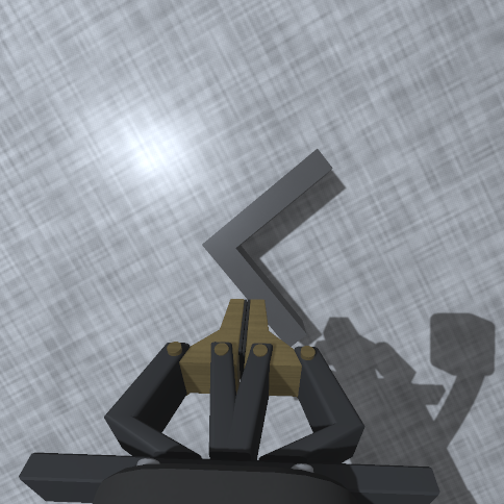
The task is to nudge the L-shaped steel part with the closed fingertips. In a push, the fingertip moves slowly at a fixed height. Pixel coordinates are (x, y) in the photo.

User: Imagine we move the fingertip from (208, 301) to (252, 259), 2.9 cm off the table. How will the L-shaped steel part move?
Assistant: It slides along with almost no turn.
